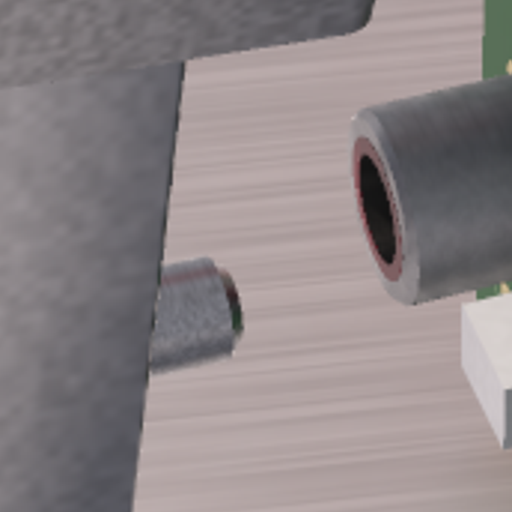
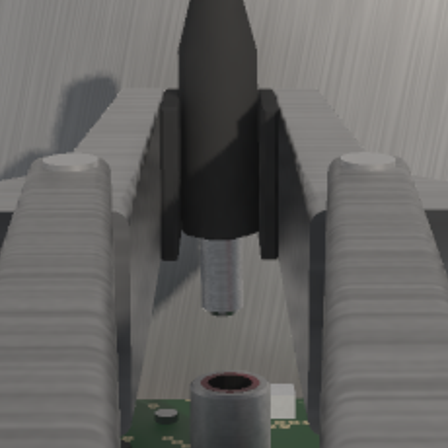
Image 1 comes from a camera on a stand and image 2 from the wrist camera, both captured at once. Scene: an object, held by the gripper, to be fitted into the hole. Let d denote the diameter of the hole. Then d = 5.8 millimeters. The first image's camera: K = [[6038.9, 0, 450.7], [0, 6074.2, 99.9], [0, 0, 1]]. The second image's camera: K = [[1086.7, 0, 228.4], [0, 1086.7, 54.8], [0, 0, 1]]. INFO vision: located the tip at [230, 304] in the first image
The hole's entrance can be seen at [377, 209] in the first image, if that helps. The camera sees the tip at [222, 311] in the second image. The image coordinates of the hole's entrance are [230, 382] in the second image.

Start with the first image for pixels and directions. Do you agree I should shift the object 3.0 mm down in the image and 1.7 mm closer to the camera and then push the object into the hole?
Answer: No. That move goes the wrong way. Swing the object's back end 2.3° farther from the camera, pivoting on its tip. Shift the object 3.0 mm up in the image and 1.7 mm closer to the camera. Then guide it straight in.
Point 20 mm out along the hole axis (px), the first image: [3, 298]
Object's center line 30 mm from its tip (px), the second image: [218, 84]
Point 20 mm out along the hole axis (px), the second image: [230, 228]
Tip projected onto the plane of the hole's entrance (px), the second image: [222, 373]
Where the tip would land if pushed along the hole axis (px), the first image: [383, 267]
